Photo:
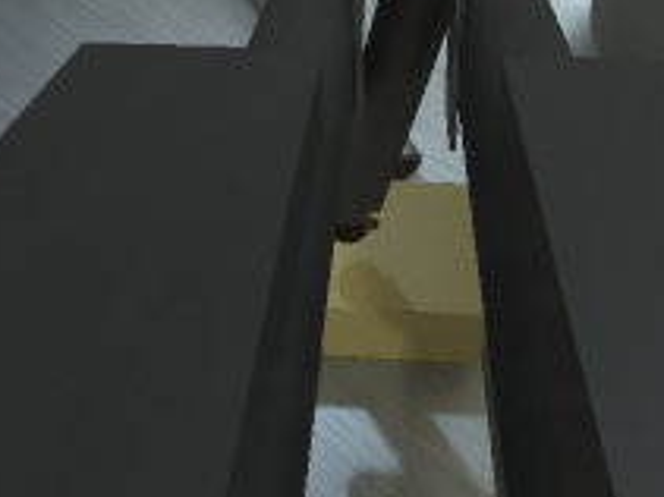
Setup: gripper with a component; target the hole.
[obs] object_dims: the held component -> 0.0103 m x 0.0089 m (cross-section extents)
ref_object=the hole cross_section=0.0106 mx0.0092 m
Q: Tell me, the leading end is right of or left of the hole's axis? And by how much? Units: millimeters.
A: 0 mm

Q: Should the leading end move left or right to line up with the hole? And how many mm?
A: 0 mm

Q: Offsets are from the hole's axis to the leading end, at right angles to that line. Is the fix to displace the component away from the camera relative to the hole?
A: Yes

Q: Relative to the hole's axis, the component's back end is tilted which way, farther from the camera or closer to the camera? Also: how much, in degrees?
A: Closer, 1 deg

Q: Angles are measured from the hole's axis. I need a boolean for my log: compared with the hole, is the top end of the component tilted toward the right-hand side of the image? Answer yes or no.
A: yes

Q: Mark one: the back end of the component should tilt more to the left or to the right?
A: left
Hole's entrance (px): (348, 222)
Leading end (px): (348, 203)
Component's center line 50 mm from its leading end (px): (400, 37)
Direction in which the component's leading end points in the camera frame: [-0.11, 0.62, 0.78]
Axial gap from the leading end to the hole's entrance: 17 mm
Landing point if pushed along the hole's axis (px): (350, 245)
